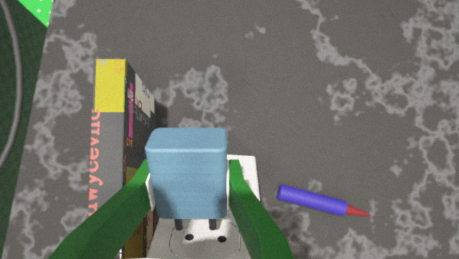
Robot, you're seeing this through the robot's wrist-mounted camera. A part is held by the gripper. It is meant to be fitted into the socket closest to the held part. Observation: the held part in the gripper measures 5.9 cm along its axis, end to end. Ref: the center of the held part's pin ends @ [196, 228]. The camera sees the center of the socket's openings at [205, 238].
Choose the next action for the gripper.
Tilt the part's rear end 4° right and 3° farther from the camera, pivoting on its tip. Shift the part 5.6 mm right. Then slide it straight in.

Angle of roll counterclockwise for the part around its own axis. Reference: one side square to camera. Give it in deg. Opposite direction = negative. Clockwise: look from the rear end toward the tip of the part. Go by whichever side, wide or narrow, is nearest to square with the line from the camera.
-10

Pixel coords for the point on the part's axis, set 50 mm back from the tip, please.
[189, 154]

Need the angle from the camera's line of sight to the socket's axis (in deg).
45°

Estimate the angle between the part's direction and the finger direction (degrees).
90°

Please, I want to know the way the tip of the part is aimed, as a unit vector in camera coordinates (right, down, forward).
[0.00, 0.83, 0.56]

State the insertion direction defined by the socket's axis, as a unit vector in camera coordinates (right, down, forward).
[-0.07, 0.86, 0.51]

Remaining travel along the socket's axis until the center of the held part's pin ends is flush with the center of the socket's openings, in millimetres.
7.6 mm

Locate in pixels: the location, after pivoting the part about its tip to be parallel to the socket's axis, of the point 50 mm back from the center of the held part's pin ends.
[197, 151]

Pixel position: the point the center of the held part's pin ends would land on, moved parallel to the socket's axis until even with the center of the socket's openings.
[196, 238]
